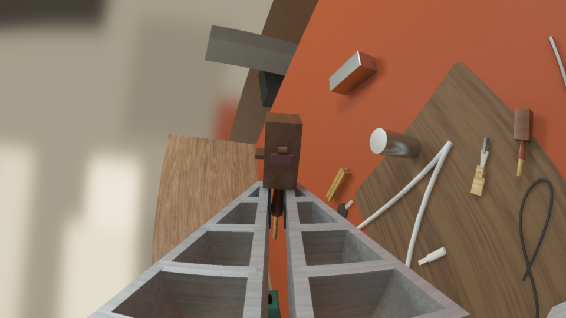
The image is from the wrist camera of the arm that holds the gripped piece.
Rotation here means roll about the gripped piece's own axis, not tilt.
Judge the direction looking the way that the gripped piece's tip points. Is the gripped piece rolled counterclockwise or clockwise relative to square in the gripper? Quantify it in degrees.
0 degrees
